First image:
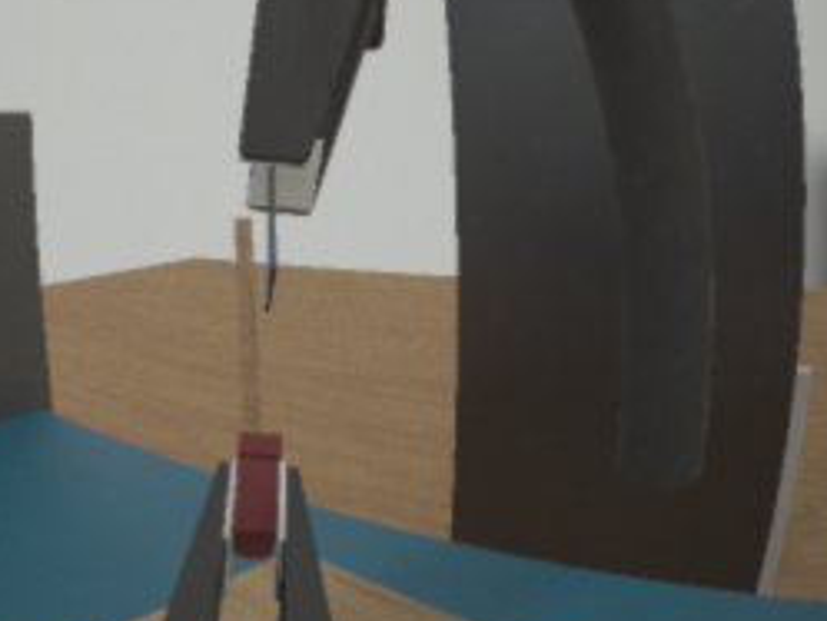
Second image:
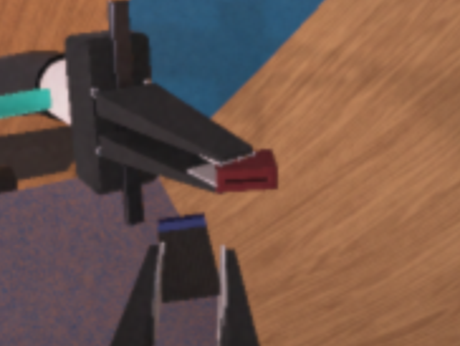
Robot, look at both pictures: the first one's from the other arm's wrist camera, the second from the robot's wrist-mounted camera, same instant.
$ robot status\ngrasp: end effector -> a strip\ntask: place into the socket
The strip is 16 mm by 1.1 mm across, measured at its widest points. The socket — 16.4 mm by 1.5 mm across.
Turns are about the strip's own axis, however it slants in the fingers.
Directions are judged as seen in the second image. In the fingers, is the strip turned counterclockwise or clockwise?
Counterclockwise
